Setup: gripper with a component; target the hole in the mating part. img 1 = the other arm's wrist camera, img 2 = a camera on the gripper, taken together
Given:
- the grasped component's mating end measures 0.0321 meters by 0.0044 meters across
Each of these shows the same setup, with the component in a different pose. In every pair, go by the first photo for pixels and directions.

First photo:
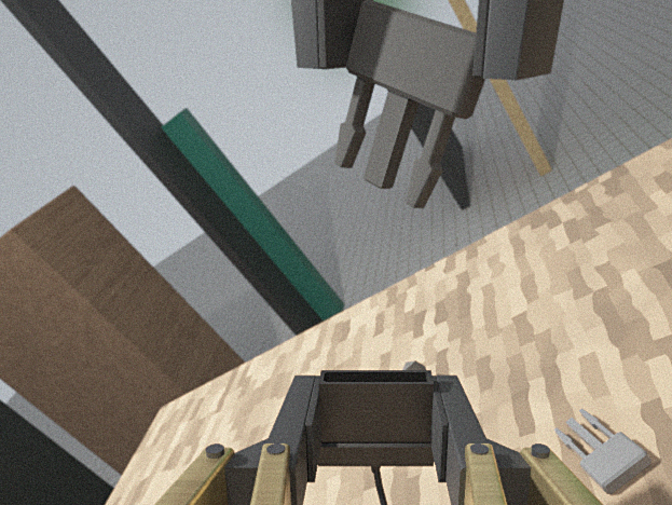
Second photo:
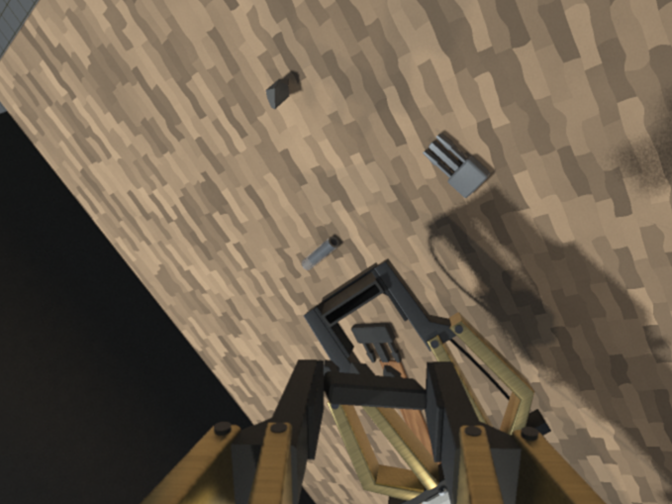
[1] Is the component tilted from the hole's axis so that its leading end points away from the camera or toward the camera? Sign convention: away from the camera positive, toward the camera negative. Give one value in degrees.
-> 0

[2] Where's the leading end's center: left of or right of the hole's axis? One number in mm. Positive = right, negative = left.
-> 0.0

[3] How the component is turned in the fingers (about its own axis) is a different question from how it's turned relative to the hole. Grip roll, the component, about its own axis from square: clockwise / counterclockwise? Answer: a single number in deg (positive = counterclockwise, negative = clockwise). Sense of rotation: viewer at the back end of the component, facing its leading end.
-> -8

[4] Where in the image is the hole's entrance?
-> [376, 377]

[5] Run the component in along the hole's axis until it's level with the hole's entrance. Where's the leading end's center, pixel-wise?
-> [376, 392]

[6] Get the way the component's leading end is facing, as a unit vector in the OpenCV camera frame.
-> [-0.28, 0.85, 0.45]

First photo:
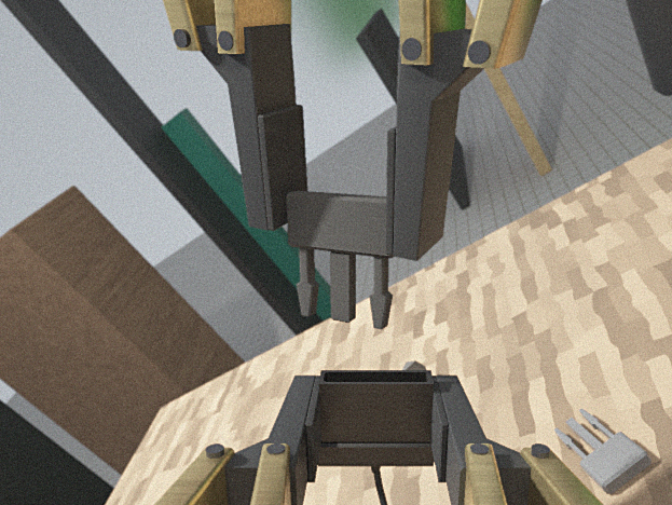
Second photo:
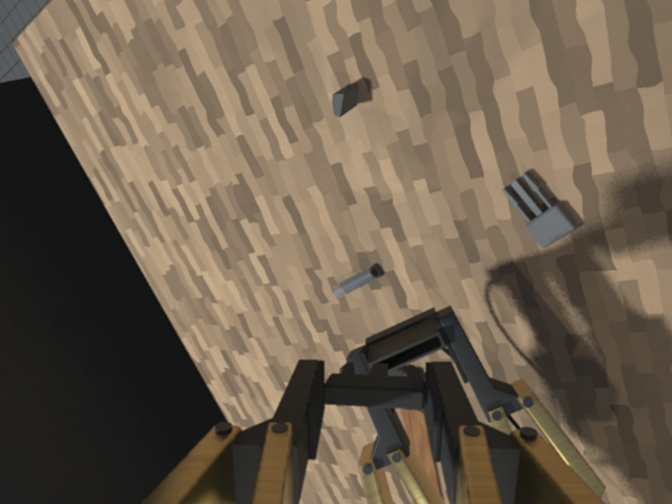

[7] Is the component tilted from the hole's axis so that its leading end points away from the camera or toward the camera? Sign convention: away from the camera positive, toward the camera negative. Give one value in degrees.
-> -9

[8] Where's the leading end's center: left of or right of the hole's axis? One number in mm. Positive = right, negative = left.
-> -10.0

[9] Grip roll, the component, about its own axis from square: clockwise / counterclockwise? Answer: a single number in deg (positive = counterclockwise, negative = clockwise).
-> 0

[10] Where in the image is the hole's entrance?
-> [376, 377]

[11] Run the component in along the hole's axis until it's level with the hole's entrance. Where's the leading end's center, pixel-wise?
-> [344, 366]

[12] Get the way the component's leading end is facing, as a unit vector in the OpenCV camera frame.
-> [-0.01, 0.94, 0.33]

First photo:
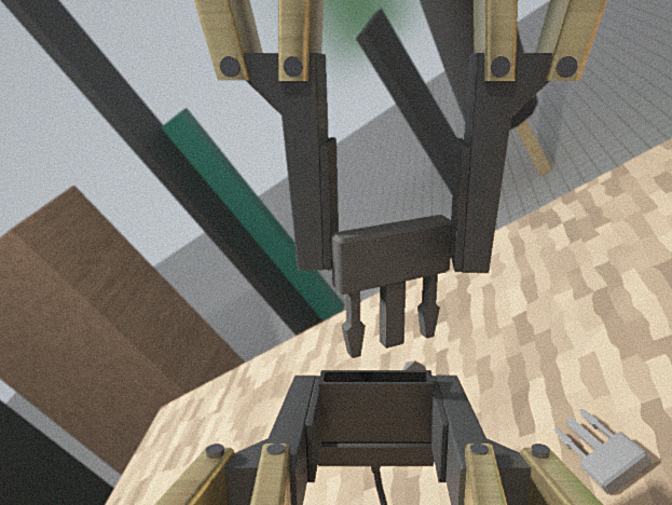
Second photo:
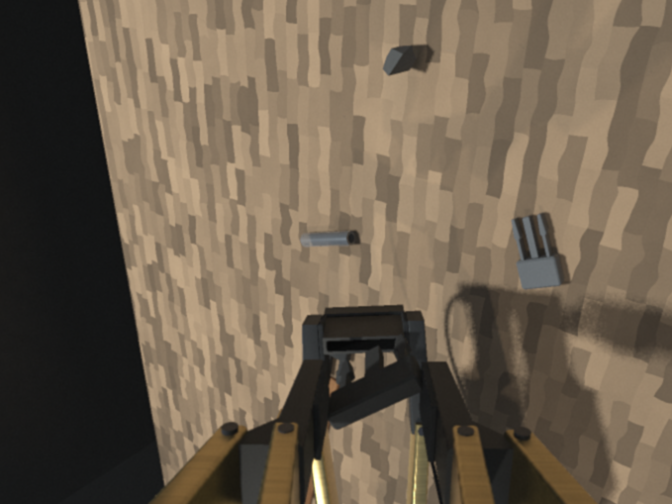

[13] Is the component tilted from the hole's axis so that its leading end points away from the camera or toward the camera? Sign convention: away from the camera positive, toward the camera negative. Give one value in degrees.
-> 1

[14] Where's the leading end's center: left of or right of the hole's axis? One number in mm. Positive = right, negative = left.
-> 4.7

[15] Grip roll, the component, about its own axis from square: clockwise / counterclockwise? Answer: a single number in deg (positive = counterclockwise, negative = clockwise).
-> 29

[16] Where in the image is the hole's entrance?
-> [376, 377]

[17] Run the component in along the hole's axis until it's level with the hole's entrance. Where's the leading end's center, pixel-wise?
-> [391, 373]

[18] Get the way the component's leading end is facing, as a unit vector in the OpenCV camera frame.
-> [0.00, 0.88, 0.48]

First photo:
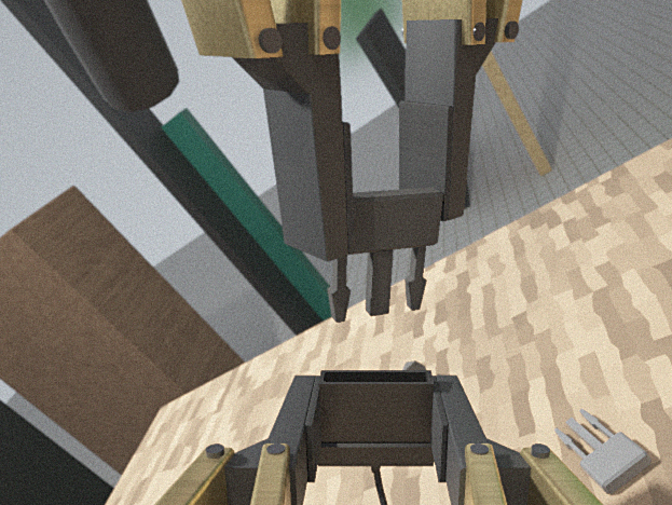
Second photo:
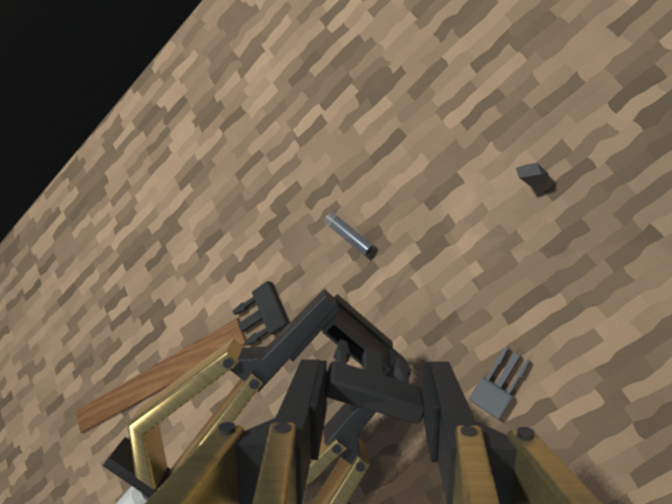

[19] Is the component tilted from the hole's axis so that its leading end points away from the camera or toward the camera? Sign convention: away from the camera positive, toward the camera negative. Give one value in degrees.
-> 0

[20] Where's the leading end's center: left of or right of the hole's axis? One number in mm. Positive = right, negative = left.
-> 0.1

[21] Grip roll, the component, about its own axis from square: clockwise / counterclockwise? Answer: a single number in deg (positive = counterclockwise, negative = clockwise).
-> -19

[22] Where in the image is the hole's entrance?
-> [376, 377]

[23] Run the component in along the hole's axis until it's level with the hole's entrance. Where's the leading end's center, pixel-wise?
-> [376, 361]

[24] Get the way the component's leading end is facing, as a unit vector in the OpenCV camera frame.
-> [-0.05, 0.88, 0.47]

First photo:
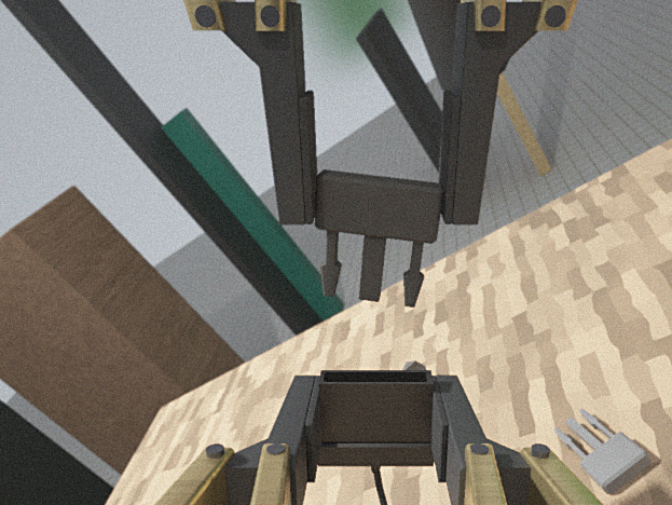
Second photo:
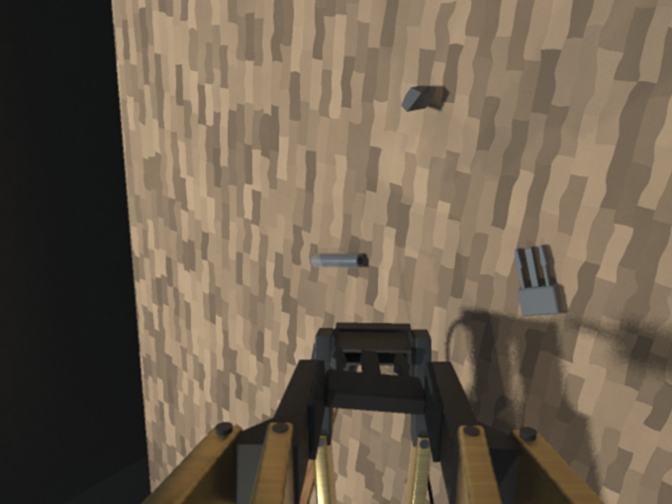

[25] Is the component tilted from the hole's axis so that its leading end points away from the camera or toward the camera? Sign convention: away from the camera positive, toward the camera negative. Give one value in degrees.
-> 2

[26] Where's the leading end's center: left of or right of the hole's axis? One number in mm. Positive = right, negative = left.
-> -2.1

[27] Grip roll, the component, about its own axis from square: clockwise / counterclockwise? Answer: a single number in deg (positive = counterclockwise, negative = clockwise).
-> -7

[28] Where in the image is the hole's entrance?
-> [376, 377]

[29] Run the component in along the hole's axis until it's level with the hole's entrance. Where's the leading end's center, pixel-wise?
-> [369, 358]

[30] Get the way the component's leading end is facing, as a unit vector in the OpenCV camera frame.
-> [-0.08, 0.86, 0.50]
